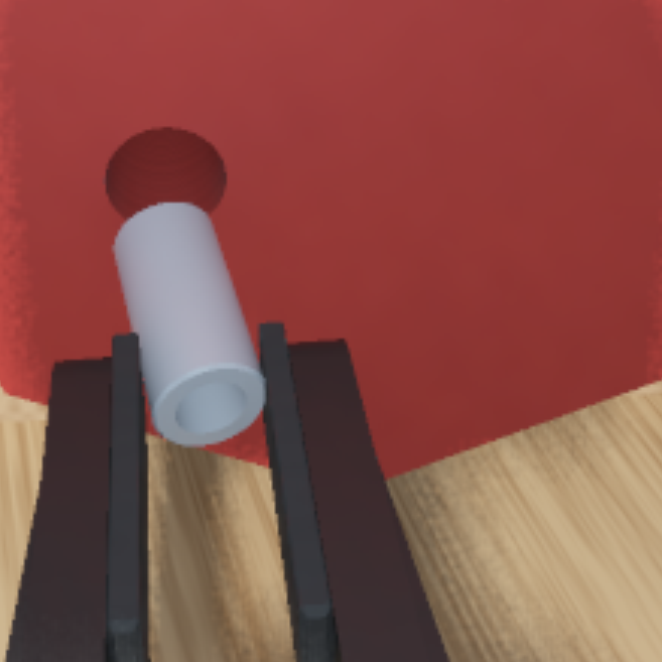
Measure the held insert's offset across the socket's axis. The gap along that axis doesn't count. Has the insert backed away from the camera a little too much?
Yes
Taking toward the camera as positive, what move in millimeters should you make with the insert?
5 mm
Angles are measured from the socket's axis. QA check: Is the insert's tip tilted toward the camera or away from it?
The tip is tilted 9° toward the camera.
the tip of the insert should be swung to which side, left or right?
right
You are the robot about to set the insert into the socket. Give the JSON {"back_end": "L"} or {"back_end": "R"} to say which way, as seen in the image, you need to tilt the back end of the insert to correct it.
{"back_end": "L"}
